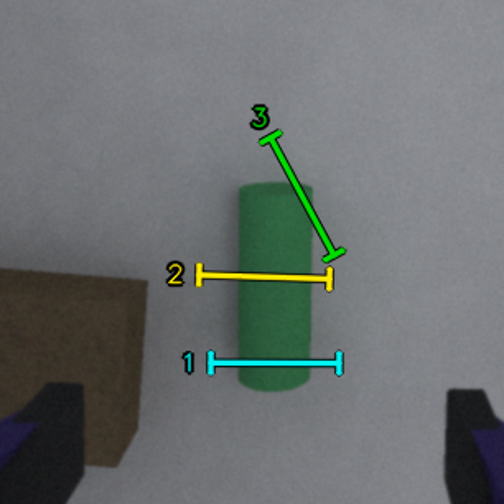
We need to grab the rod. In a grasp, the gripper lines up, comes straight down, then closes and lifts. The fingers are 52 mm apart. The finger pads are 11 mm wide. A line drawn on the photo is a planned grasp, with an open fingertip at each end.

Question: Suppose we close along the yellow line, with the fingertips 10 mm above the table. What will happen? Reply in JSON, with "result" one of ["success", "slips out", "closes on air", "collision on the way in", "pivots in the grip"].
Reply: {"result": "success"}
